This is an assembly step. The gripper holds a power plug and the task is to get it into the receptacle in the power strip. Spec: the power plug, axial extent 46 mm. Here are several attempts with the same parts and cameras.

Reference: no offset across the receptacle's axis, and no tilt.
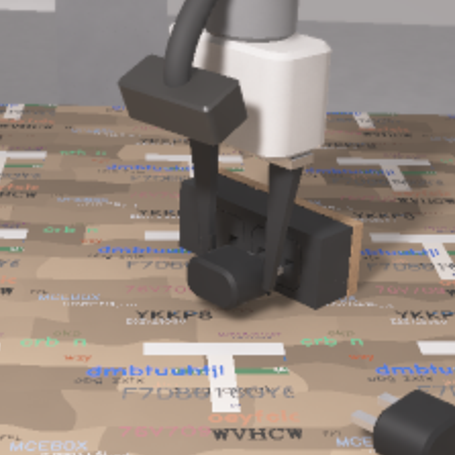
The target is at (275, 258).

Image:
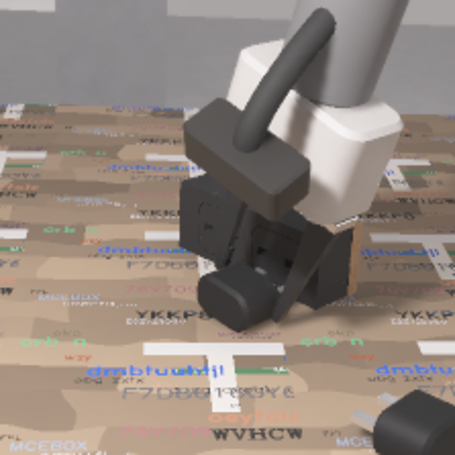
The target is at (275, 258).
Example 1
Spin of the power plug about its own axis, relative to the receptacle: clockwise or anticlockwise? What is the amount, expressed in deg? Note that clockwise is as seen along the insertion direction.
clockwise, 8°

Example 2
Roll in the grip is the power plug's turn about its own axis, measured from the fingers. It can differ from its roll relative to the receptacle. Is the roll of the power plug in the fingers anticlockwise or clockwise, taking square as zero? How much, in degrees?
anticlockwise, 10°

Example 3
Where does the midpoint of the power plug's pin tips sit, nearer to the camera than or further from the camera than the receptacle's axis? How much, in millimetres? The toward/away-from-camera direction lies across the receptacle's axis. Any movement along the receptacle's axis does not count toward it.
nearer, 5.5 mm

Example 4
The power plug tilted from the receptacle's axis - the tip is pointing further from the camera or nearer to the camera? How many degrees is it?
0°

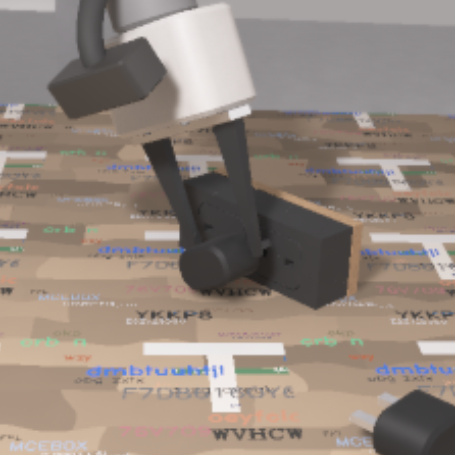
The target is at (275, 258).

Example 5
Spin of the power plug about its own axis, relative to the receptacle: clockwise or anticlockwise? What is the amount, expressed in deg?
anticlockwise, 27°

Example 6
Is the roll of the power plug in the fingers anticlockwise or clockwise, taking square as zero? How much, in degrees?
anticlockwise, 3°

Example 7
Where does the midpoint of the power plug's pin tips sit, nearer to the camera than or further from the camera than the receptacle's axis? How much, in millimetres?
further, 12.8 mm

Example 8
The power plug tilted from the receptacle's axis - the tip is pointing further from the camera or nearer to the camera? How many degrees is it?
further, 1°

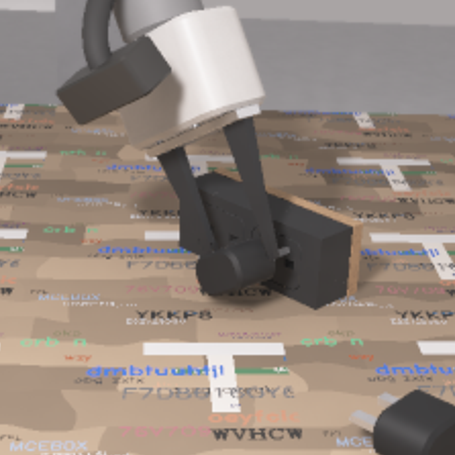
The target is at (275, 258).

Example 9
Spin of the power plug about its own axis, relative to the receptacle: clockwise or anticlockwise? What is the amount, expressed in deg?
anticlockwise, 31°

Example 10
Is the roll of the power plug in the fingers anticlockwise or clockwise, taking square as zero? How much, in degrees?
0°

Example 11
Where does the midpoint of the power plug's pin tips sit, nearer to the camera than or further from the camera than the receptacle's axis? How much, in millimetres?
nearer, 1.6 mm

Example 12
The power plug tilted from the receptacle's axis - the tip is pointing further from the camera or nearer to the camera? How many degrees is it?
nearer, 3°

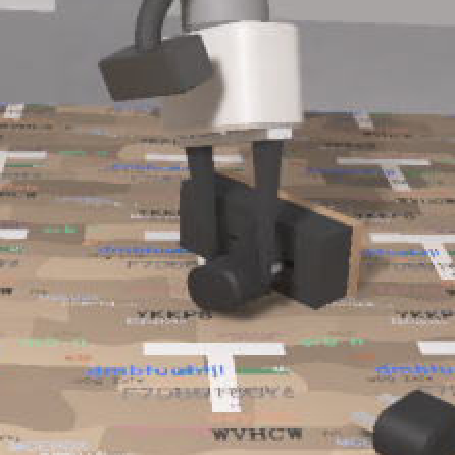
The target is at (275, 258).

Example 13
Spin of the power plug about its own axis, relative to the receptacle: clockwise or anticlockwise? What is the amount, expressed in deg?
anticlockwise, 19°

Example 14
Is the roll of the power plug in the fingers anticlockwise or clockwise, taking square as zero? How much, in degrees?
clockwise, 1°

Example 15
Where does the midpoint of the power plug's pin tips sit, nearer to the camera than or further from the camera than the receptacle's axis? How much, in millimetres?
further, 1.2 mm

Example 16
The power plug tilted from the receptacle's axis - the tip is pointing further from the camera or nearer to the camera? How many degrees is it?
further, 2°
